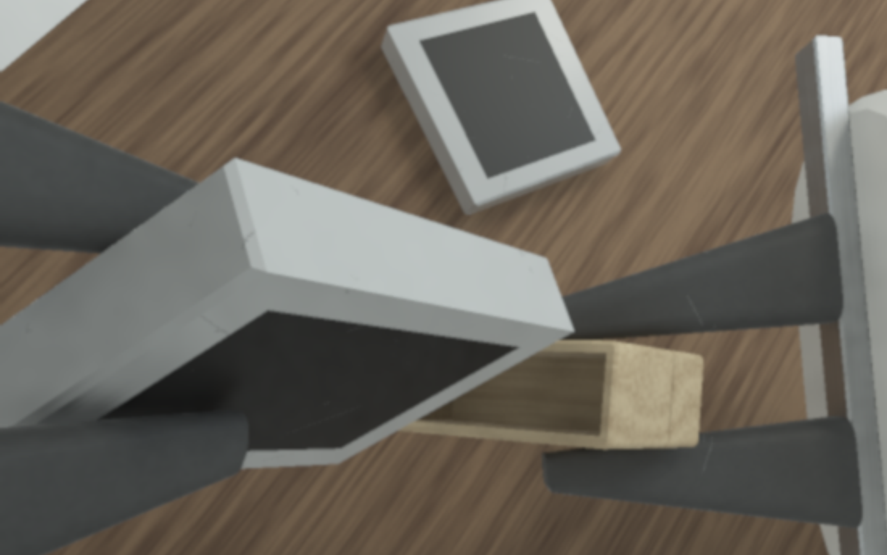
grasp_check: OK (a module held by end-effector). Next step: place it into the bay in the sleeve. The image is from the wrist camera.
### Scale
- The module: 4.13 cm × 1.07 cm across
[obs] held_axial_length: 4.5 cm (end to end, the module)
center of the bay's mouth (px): (488, 388)
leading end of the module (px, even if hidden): (442, 364)
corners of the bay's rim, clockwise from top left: (393, 347), (606, 352), (600, 436), (386, 419)
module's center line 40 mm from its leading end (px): (136, 334)
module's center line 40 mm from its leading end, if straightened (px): (105, 333)
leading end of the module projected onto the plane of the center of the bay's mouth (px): (500, 370)
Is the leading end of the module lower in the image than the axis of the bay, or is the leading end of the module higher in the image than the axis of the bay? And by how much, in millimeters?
higher, 2.8 mm
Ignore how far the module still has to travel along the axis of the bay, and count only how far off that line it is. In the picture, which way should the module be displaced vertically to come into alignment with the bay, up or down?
Down
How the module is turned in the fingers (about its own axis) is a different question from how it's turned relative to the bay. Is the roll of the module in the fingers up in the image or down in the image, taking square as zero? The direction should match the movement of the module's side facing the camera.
up
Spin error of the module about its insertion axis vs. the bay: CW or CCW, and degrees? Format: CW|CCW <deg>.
CCW 28.1
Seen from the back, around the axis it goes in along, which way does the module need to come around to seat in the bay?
Clockwise
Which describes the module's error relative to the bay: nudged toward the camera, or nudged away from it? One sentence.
It's nudged toward the camera.
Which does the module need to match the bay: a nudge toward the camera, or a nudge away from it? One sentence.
It needs a nudge away from the camera.
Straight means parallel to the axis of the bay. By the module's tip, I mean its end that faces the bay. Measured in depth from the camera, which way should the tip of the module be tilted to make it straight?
Toward the camera
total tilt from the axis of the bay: 6.6 deg
